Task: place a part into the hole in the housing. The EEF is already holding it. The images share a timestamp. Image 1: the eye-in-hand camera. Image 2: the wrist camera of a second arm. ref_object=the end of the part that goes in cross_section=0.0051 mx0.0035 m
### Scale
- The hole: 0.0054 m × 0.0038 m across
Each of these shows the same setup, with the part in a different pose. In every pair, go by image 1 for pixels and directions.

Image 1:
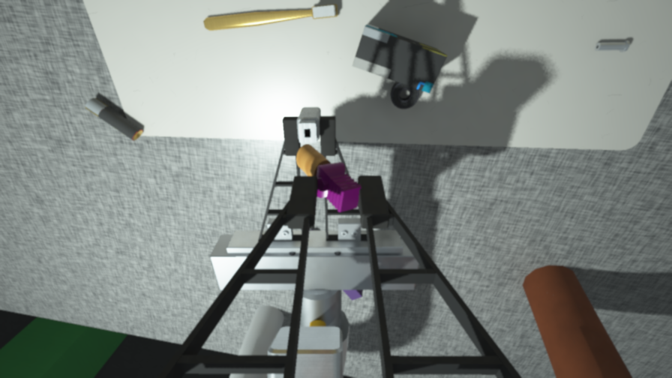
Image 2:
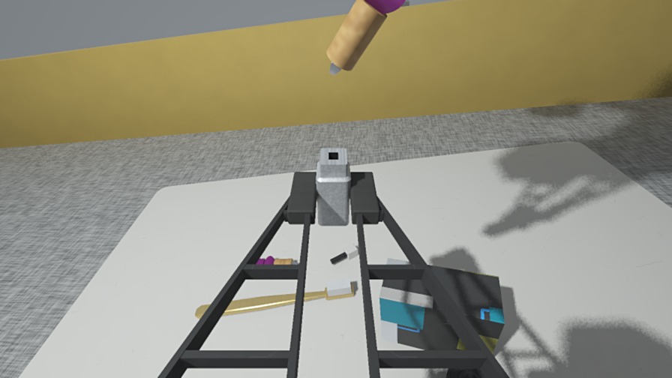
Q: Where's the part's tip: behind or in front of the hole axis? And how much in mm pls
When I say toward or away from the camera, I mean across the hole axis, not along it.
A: 1.0 mm in front
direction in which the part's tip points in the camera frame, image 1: [-0.52, -0.49, 0.70]

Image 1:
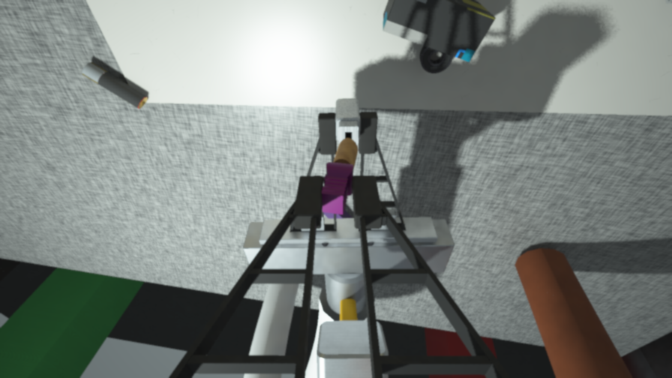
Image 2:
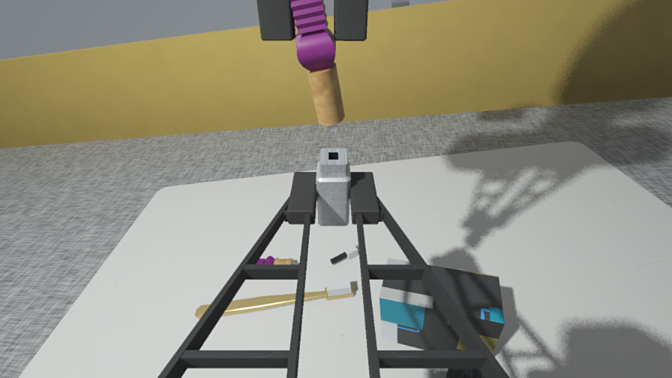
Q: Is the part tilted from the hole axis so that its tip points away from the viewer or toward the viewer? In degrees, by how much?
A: 2° away
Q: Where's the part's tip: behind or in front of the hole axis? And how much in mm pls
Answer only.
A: 1.5 mm in front
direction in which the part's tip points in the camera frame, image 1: [0.19, -0.62, 0.76]

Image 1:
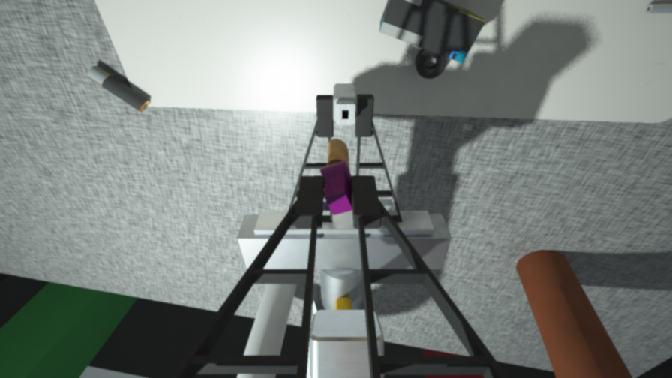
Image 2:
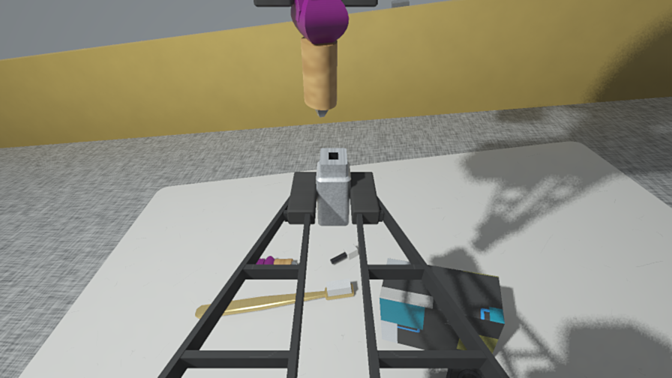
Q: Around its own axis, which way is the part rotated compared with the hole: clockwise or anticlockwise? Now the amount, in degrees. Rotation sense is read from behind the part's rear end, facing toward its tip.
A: 20° anticlockwise
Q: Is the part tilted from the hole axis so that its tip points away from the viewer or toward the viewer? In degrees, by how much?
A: 2° toward
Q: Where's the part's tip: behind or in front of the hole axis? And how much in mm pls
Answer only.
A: 7.4 mm behind
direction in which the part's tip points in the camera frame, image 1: [0.00, -0.62, 0.78]

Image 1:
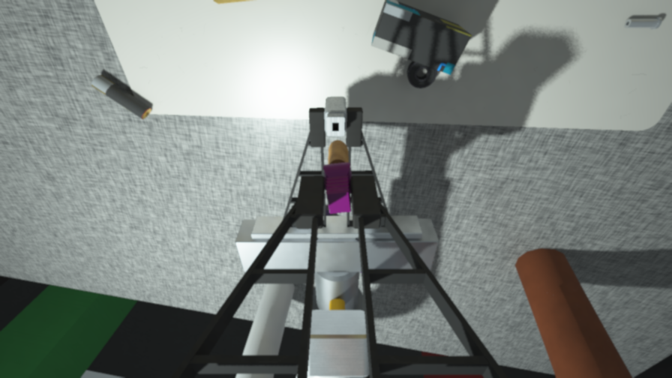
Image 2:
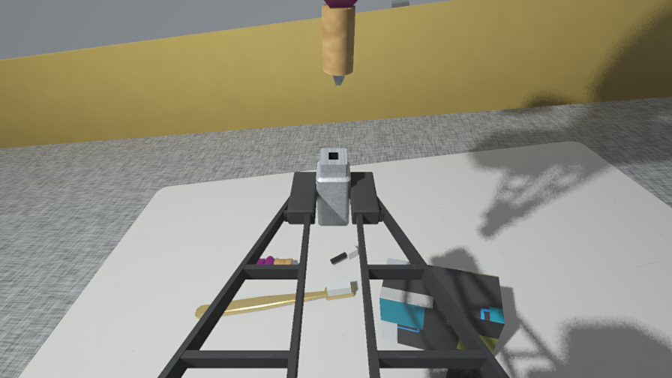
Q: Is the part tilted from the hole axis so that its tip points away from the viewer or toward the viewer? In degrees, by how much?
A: 1° toward
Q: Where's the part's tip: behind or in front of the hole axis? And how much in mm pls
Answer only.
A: 1.4 mm in front
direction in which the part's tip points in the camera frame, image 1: [0.01, -0.59, 0.81]
